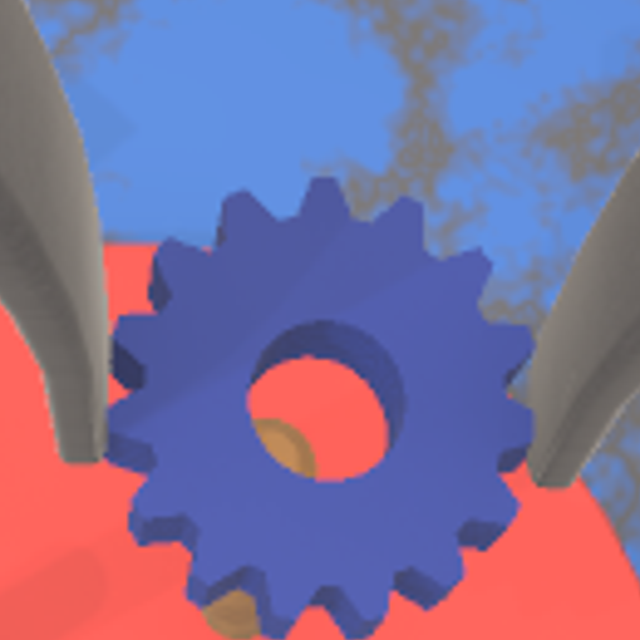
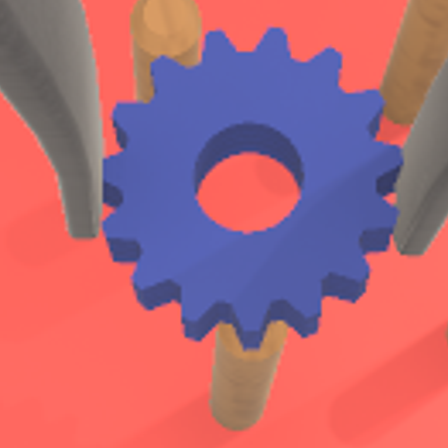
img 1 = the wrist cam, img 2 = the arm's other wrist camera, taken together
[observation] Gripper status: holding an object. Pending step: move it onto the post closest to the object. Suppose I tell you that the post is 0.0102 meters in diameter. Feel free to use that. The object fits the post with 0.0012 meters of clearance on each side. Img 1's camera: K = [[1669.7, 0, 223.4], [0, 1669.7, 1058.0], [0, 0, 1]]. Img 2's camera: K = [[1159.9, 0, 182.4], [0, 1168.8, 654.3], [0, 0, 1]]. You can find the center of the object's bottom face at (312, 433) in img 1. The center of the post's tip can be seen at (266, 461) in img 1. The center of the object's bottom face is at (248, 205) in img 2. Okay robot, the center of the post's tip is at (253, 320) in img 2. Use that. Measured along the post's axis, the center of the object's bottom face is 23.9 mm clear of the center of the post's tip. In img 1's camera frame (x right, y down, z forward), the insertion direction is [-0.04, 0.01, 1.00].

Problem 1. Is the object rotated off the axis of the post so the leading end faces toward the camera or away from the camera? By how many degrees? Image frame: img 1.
0°

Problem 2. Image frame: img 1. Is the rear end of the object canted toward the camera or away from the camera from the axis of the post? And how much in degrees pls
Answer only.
0°

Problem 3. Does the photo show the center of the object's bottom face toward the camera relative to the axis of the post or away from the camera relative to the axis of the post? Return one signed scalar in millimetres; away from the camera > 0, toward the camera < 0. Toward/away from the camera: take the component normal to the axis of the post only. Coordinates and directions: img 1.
-5.7
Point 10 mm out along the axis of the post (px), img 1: (274, 421)
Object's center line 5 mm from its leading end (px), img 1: (322, 411)
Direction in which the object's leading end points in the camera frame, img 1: [-0.10, -0.02, 0.99]
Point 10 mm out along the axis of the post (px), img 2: (258, 296)
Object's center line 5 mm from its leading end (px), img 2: (248, 186)
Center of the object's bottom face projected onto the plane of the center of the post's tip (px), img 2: (238, 275)
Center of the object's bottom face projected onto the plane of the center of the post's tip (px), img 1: (288, 526)

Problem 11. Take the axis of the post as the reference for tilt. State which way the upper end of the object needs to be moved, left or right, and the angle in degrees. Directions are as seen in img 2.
Right, 4 degrees

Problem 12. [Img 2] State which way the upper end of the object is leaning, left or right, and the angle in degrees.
Left, 4 degrees
